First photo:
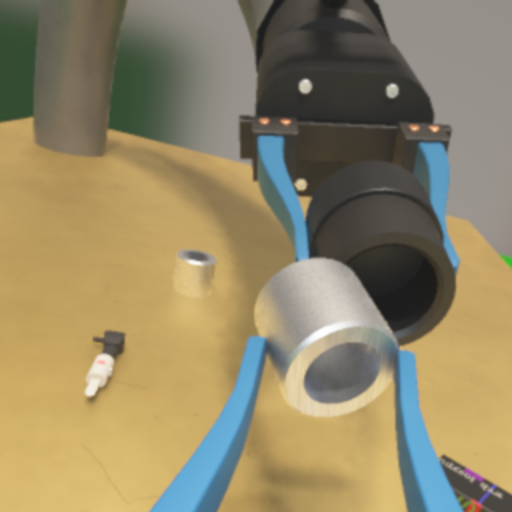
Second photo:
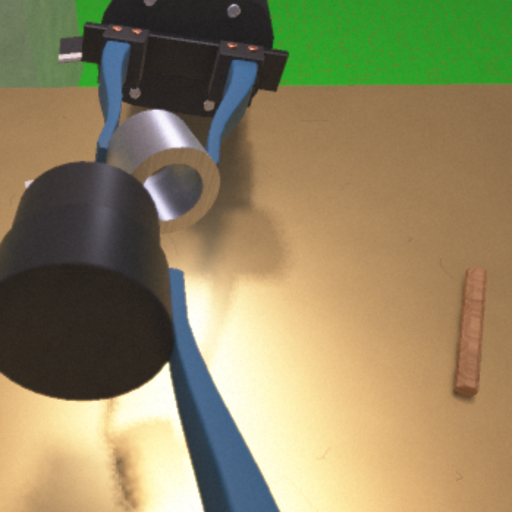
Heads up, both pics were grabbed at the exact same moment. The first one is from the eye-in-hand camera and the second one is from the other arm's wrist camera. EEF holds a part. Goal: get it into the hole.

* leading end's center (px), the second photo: (171, 192)
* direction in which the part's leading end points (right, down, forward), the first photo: [-0.30, -0.67, 0.68]

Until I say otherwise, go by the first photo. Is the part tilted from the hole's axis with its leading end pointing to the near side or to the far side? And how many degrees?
near side, 4°

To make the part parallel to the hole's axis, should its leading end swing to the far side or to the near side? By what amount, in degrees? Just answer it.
far side, 4°
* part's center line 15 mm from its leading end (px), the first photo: (329, 347)
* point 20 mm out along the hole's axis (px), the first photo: (399, 343)
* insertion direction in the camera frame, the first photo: [-0.06, -0.67, 0.74]

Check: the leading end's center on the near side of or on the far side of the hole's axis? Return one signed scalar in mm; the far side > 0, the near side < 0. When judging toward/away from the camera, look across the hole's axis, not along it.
-9.8

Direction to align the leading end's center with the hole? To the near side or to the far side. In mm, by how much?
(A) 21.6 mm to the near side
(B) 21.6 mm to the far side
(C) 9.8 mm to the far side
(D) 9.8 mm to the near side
C
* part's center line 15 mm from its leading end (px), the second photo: (155, 166)

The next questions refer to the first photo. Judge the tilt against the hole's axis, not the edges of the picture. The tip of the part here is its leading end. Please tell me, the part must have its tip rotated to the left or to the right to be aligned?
To the right.
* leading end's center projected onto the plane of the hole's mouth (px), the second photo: (174, 219)
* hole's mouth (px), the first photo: (386, 295)
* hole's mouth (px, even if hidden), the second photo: (86, 226)
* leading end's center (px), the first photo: (309, 307)
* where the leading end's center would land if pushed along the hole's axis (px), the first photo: (306, 277)
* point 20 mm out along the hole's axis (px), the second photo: (91, 186)

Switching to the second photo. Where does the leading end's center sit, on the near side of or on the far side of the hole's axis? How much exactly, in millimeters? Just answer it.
near side, 1.8 mm
